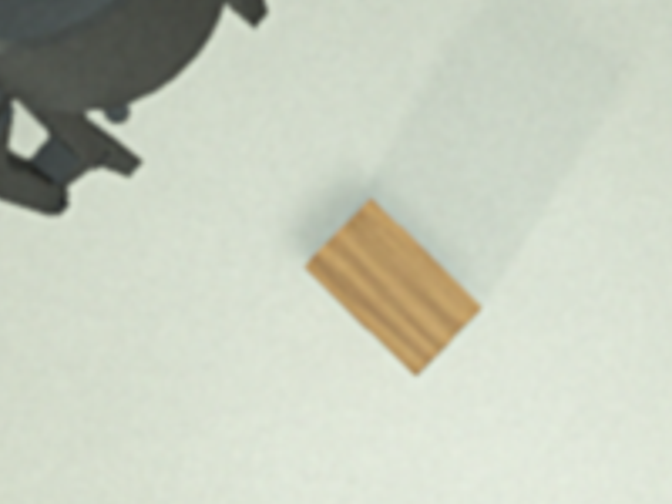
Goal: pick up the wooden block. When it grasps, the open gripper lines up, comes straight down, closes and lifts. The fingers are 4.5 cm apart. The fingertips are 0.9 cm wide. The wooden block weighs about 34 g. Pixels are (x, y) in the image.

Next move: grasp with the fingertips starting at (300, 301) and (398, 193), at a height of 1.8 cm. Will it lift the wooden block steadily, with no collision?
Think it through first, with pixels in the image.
Way in: clear.
The fingers overlap it by 2.7 cm from their tips.
Width at the pads: 2.8 cm
Once gripped, the pads press on it head-on.
Weight: about 34 g
Center of mass: (395, 291), 2.1 cm horizontally from the middle of where it's gripped
The pads can hold that.
Answer: Yes
